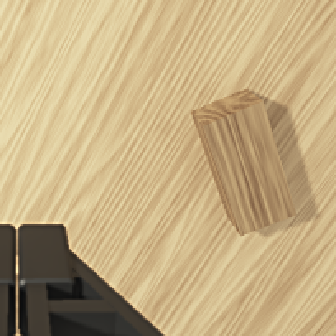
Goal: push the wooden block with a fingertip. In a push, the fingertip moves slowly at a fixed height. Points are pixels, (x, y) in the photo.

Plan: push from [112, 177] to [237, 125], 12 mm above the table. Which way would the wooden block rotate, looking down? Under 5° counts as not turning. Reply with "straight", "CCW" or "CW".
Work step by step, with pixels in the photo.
In the photo, it goes mostly right.
The center of mass is at [243, 163].
The push's line passes above the center of mass.
Pushing right, above the center of mass, turns it clockwise.
Answer: CW
